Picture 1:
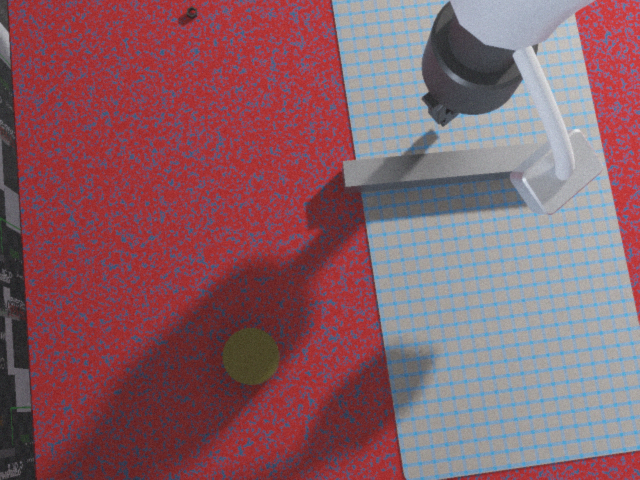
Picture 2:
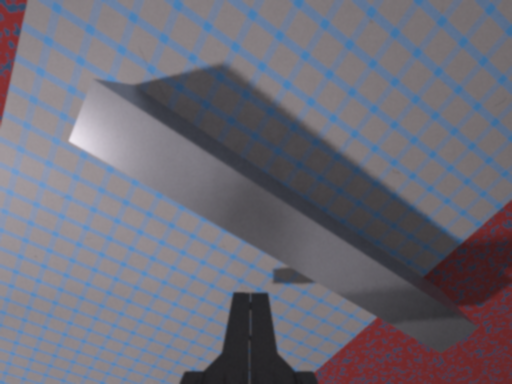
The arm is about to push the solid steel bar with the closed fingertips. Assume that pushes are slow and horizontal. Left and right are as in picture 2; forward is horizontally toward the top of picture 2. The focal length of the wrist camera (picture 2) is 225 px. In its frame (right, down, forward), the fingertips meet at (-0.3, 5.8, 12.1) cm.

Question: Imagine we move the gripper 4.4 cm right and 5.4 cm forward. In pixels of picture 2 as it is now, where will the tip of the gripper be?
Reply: (346, 208)

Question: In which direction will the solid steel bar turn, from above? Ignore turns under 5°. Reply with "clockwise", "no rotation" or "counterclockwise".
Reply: counterclockwise

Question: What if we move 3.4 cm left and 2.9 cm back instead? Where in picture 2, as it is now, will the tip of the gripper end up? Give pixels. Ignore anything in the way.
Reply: (192, 338)

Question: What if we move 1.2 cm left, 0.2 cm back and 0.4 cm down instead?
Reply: (229, 297)

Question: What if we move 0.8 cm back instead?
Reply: (250, 311)
